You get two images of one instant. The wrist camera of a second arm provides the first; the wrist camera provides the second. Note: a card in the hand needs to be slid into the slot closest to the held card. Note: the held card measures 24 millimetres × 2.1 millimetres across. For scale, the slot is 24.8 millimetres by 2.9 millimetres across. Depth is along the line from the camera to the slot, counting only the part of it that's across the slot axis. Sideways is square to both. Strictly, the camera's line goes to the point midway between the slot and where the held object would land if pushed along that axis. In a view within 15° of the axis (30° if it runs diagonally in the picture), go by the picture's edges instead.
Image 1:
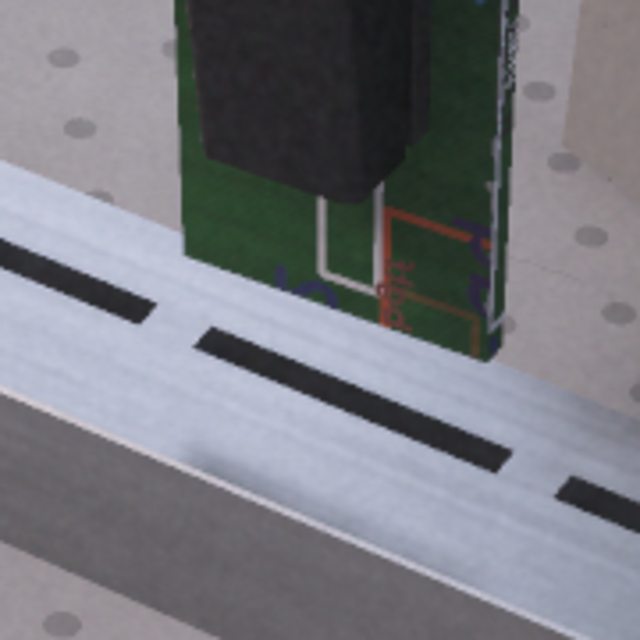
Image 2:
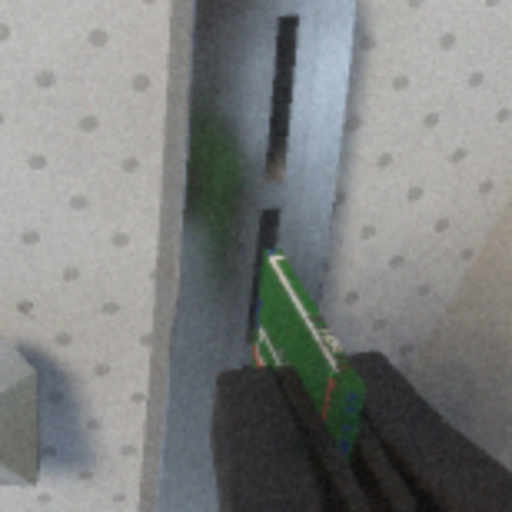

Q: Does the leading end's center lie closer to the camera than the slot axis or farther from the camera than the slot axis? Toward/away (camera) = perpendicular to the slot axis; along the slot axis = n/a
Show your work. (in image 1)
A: Image 1: leading end at (340, 302), slot at (351, 398)
Image 2: leading end at (262, 321), slot at (262, 279)
Let g be the gap along the axis, d the offset away from image 1's camera, and s the offset to the right in image 1
s ≈ -1.3 mm
In image 1 it looks 6.3 mm out along the axis: 0.77 g + 0.64 d = 6.3
In image 2 it looks -2.4 mm across the axis (right is positive): 1.0 d + 0.04 s = -2.4
Solving: g = 10.1 mm, d = -2.3 mm
So: Closer

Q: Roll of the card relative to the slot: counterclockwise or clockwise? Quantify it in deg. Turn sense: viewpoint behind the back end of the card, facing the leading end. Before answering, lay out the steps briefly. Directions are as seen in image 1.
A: Across its leading end, its midline runs from (191, 250) to (494, 357)
Matched to the slot, that would run from (190, 251) to (496, 356)
So it's rolled about 1° clockwise
So: 1° clockwise

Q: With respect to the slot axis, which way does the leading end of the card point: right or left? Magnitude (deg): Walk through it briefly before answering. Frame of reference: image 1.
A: Leading end at (340, 302)
10 mm back along its center line: (341, 175)
If it were straight, that would be at (349, 179)
The difference has a component of 8.8 px left
At about 15.2 px/mm, that's 8.8 / 15.2 = 0.6 mm
Its back end leans asin(0.6 / 10) = 3° that way, so its leading end points right
So: 3° right

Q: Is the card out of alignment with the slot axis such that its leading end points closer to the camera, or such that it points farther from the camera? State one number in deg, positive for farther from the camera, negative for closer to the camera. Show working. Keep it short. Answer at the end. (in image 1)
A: Leading end at (340, 302)
10 mm back along its center line: (341, 175)
If it were straight, that would be at (349, 179)
The difference has a component of 3.1 px farther from the camera
At about 9.42 px/mm, that's 3.1 / 9.42 = 0.3 mm
Its back end leans asin(0.3 / 10) = 2° that way, so its leading end points closer to the camera
So: -2
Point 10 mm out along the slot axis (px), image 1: (360, 282)
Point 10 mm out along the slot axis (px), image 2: (281, 319)
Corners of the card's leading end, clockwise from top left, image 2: (263, 248), (278, 247), (261, 387), (246, 389)
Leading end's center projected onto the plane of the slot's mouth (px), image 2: (244, 280)
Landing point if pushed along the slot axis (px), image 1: (331, 419)

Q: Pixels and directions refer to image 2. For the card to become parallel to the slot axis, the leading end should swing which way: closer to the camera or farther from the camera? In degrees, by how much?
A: 3° closer

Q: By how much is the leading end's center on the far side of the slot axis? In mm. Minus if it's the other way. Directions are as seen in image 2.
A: -1.1

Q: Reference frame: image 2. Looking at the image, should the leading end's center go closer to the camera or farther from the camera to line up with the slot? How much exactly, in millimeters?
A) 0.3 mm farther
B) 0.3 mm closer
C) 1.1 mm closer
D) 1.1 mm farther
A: D
